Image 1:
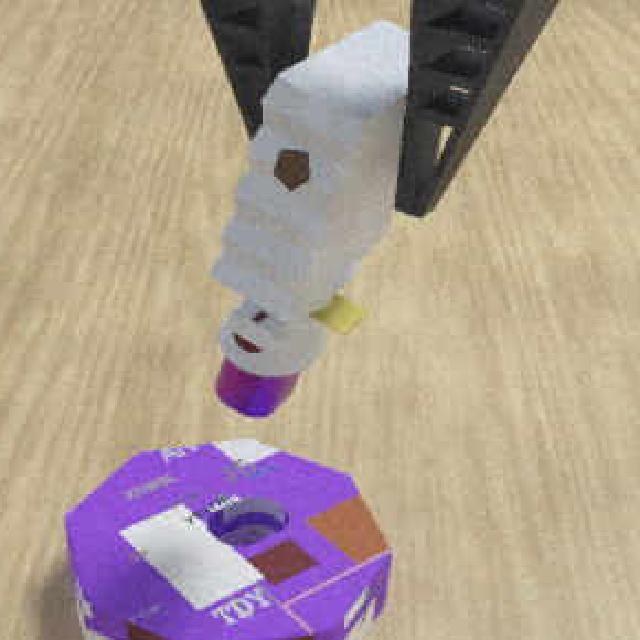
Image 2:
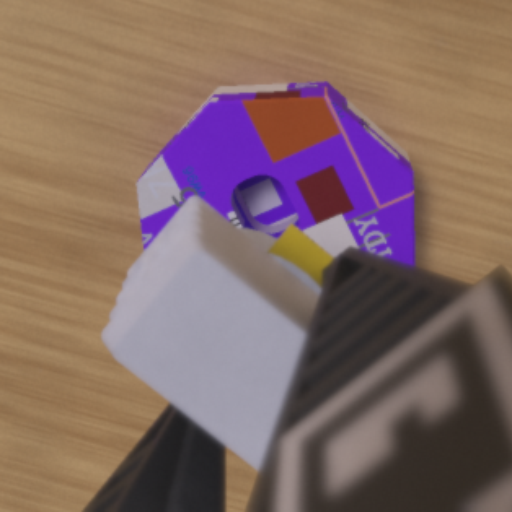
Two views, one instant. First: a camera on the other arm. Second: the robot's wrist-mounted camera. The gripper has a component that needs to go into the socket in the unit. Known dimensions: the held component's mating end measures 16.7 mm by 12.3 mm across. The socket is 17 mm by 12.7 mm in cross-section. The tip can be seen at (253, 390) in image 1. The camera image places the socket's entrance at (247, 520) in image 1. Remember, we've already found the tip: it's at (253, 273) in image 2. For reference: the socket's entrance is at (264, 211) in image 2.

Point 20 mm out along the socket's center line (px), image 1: (251, 440)
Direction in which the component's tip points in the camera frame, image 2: [-0.09, -0.04, 0.99]
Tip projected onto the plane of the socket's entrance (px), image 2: (265, 211)
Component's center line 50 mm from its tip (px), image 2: (278, 364)
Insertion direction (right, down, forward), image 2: [0.05, -0.26, 0.96]
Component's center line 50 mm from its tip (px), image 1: (342, 150)
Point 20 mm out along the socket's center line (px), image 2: (257, 248)
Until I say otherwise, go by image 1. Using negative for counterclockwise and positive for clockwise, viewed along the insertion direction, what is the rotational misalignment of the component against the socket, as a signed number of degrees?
-24°
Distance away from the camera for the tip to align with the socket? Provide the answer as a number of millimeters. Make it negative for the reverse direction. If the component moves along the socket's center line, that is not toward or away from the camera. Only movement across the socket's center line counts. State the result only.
0.1
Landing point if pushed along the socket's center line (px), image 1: (248, 521)
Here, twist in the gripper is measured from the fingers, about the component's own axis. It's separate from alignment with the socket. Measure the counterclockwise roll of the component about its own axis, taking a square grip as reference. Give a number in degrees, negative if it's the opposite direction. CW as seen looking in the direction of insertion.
7
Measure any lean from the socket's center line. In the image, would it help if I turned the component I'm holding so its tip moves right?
Yes
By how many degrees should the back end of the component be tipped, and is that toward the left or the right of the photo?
14°, toward the left.
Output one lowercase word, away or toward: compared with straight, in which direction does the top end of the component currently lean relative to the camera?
toward
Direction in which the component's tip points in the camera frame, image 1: [-0.26, 0.69, 0.67]
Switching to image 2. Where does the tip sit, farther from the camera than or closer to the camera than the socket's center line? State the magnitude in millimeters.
0.0 mm
